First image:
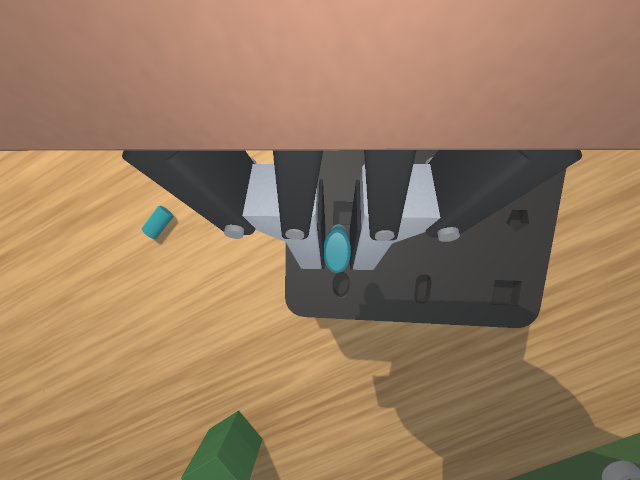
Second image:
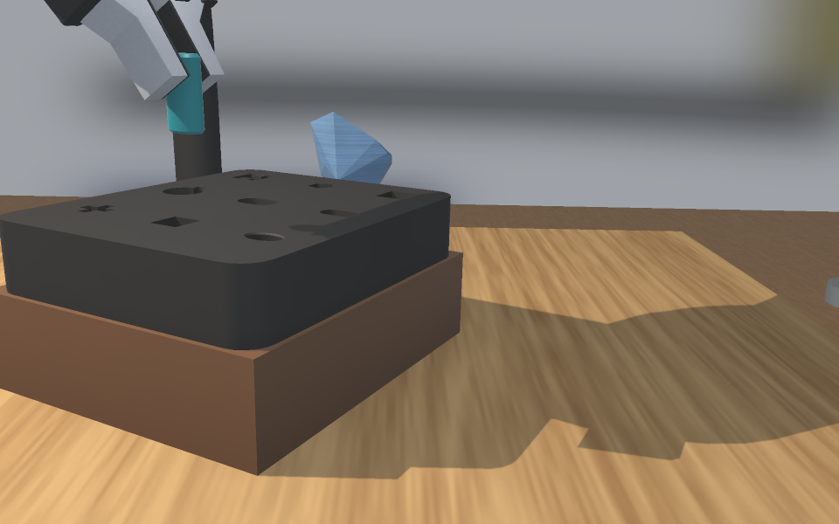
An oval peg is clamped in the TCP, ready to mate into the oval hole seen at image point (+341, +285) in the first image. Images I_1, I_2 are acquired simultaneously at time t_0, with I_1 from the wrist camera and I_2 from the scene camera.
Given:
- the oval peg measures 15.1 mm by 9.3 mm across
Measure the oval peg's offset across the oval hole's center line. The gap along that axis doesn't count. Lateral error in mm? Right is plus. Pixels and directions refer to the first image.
-2.5 mm
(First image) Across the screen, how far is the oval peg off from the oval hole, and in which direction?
2.5 mm to the left
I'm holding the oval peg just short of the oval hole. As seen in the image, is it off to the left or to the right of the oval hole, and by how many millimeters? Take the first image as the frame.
To the left, 2.5 mm
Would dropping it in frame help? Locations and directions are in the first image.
Yes
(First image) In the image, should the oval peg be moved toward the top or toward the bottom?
Bottom
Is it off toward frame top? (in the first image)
Yes
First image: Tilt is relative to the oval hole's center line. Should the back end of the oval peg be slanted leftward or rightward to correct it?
It should be slanted rightward.
